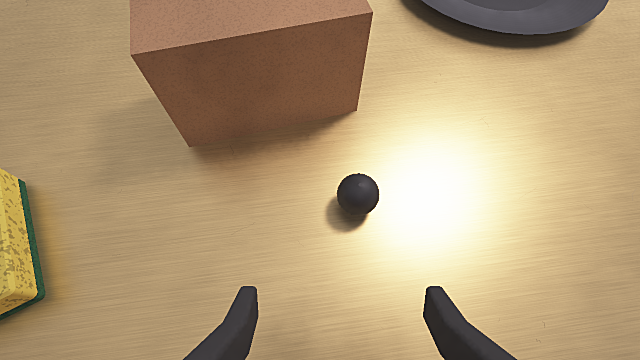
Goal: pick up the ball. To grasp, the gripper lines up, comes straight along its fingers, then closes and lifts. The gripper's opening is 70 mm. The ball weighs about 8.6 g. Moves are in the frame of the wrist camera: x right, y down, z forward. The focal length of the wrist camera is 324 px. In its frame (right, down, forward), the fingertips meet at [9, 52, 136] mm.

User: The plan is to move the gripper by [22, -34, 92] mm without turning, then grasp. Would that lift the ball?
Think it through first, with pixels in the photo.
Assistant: Open fingertips: [314, 205] and [413, 205]
Their height above the table: 13 mm
Way in: clear.
The fingers overlap it by 11 mm from their tips.
Width at the pads: 28 mm
Once gripped, the pads press on it about 15° from head-on.
Weight: about 8.6 g
Center of mass: [358, 194]
The pads can hold that.
Answer: Yes
